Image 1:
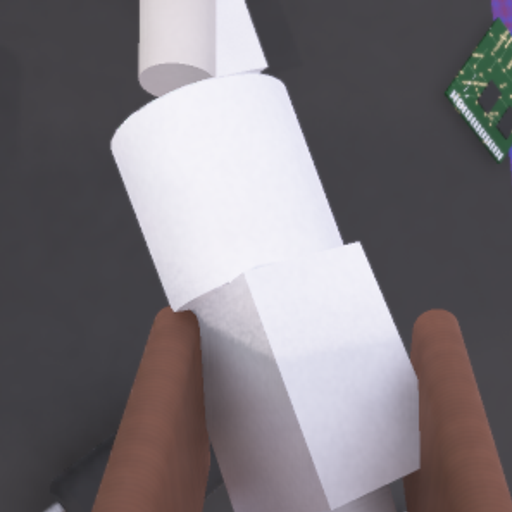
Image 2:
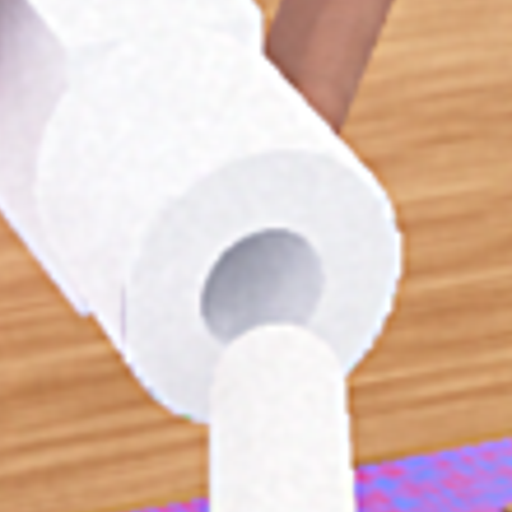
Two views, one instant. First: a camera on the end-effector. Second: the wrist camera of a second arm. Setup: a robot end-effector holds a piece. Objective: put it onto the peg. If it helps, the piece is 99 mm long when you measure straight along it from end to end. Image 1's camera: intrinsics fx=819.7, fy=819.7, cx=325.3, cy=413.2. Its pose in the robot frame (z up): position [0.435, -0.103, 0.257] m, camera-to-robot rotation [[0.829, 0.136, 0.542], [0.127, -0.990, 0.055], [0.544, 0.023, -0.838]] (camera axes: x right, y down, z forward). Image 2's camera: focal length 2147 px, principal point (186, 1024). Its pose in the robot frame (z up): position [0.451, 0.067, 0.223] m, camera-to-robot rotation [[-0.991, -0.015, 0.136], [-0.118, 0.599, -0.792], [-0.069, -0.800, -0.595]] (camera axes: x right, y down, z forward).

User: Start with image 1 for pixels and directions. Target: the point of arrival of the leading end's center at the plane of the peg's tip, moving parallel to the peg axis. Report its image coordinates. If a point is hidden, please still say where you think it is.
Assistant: (198, 69)
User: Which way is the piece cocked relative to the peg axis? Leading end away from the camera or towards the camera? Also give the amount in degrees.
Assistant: Towards, 4°
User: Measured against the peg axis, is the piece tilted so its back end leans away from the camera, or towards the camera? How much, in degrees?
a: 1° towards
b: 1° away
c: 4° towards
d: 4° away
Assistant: d
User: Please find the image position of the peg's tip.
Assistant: (178, 83)
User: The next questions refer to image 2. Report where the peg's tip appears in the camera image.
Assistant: (277, 387)
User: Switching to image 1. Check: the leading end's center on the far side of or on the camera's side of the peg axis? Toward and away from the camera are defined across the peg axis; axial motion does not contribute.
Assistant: Camera's side
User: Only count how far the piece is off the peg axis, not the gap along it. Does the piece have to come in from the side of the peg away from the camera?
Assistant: No
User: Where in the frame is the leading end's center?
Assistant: (198, 119)
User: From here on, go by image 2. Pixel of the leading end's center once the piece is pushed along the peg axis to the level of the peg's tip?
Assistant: (263, 331)
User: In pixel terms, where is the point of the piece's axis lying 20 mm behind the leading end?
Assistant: (159, 158)
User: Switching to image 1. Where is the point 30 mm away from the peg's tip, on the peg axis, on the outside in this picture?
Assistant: (177, 359)
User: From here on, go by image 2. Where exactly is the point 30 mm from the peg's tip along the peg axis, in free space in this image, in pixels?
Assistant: (271, 194)
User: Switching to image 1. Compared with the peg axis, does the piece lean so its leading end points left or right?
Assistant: Left
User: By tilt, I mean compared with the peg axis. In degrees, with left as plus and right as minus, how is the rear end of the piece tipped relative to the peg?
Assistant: -21°
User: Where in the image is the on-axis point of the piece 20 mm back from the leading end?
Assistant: (266, 301)
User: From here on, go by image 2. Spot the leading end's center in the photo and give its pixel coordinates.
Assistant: (262, 292)
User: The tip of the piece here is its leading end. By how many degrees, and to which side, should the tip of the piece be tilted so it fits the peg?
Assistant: 20° to the left
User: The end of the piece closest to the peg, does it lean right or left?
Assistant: It leans right.
